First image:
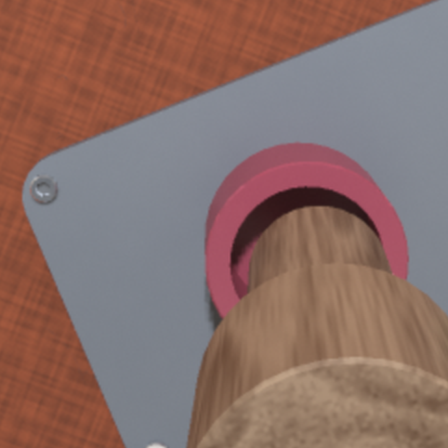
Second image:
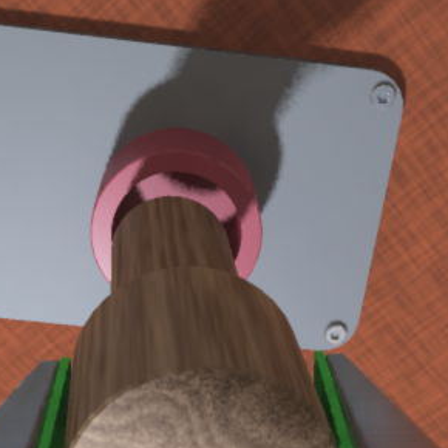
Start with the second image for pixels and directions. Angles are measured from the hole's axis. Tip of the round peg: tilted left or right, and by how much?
Left by 3.3°

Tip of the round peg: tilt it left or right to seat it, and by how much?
Right by 3.3°

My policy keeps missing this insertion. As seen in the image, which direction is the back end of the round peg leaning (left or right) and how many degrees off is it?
Right, 3.3 degrees

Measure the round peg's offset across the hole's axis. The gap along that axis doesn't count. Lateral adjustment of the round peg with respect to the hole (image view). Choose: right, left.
Right

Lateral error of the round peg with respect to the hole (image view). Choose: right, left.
Left
